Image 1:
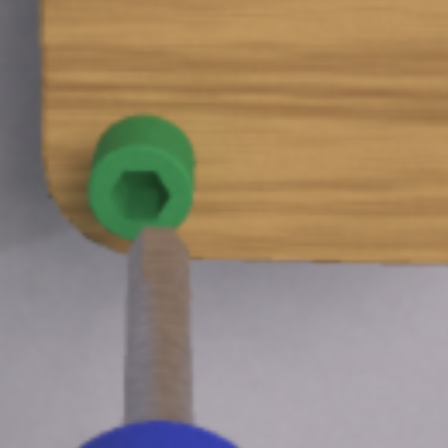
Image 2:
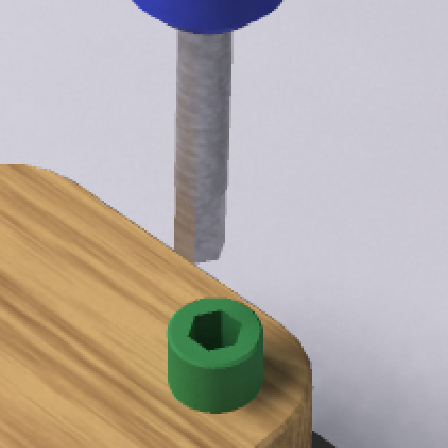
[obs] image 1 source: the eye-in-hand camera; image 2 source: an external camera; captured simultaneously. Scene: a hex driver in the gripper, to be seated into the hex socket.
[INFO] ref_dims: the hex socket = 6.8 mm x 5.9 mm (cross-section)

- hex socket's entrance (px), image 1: [139, 195]
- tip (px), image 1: [158, 249]
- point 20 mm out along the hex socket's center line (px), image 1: [128, 285]
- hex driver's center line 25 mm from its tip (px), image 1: [158, 402]
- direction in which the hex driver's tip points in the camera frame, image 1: [0.00, -0.35, 0.94]
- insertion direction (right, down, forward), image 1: [0.05, -0.27, 0.96]
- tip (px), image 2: [199, 249]
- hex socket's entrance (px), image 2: [215, 330]
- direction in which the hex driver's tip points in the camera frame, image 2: [-0.04, 0.78, 0.63]
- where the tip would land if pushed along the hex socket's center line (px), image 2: [199, 318]
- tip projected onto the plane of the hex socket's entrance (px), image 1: [163, 196]
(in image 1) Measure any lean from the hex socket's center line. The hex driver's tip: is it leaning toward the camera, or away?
toward
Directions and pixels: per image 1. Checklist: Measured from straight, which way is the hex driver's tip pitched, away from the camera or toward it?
The tip is pitched 5° toward the camera.
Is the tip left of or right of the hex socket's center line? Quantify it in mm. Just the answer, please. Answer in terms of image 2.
left, 1.8 mm
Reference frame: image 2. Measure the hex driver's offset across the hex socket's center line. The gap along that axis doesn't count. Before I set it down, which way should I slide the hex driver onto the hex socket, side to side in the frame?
Right
